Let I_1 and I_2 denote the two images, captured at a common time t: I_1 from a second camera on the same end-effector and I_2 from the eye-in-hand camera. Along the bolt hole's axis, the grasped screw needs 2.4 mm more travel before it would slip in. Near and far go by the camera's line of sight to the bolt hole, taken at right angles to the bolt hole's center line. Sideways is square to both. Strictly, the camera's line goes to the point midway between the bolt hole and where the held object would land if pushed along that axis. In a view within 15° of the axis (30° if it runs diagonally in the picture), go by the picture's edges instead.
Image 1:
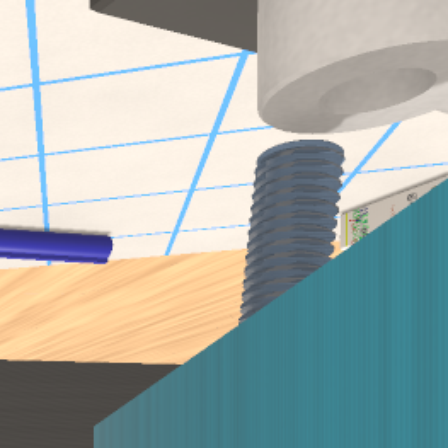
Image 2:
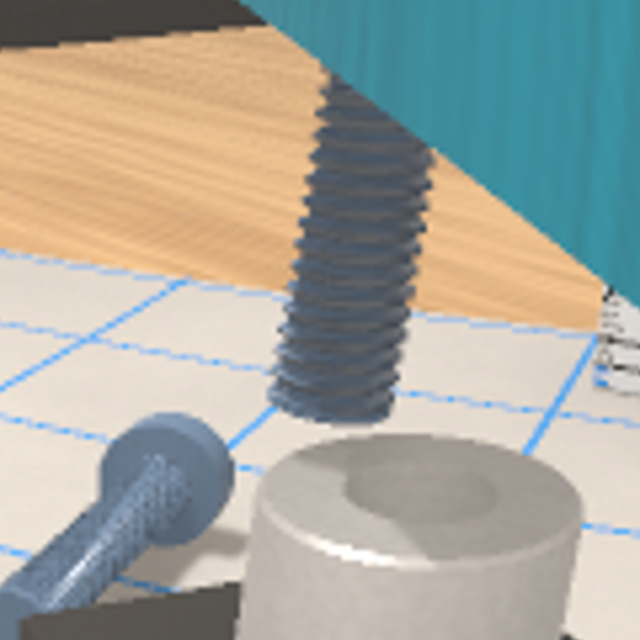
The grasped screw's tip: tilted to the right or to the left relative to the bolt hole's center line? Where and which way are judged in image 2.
Left

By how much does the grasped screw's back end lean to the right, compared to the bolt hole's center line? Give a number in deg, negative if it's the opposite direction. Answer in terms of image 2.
5.0

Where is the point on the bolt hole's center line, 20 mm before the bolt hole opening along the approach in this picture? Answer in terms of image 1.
[375, 310]

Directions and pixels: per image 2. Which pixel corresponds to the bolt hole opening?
[421, 491]

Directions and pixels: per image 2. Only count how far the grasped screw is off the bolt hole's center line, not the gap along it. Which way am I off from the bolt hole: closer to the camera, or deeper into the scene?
Deeper into the scene.

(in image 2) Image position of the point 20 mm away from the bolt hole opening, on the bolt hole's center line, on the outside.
[458, 142]

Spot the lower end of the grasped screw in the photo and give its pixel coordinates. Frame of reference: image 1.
[299, 155]

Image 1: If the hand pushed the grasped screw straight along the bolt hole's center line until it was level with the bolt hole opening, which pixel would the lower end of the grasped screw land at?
[299, 131]

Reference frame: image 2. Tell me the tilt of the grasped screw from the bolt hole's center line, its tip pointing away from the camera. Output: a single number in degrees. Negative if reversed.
-5.0

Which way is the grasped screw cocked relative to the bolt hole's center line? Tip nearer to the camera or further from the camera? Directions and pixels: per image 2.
Nearer

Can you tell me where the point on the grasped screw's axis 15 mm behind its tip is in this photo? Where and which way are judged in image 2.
[372, 160]

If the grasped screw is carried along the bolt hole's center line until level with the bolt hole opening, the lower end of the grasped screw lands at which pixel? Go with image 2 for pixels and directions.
[323, 444]

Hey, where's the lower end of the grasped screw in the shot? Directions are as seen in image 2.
[328, 407]

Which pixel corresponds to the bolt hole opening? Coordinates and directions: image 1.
[375, 92]

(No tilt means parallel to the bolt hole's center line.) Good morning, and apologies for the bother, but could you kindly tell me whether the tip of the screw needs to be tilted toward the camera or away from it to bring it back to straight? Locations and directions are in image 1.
Toward

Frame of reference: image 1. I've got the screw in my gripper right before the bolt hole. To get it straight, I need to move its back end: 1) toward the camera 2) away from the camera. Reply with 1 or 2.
2
